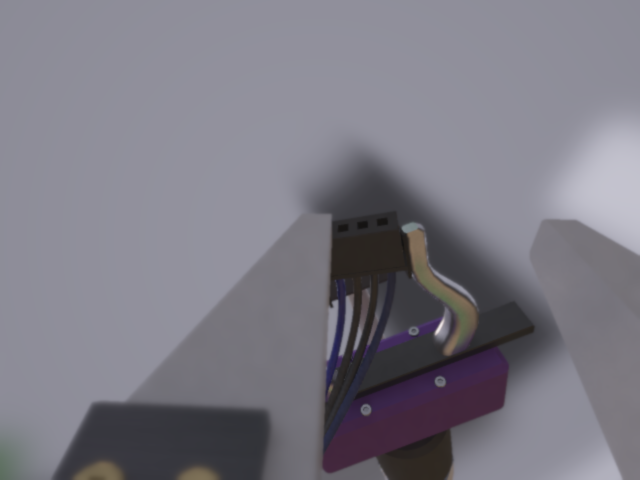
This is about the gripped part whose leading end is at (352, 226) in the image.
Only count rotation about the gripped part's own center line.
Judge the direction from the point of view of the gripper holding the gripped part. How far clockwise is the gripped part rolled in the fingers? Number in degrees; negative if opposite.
-17
